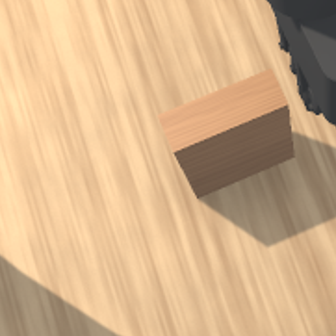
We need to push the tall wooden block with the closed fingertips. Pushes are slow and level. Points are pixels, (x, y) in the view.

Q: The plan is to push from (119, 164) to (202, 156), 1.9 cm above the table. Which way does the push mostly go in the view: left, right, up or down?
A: right

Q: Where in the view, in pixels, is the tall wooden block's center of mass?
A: (231, 138)

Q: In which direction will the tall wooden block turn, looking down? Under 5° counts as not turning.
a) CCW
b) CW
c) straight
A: c
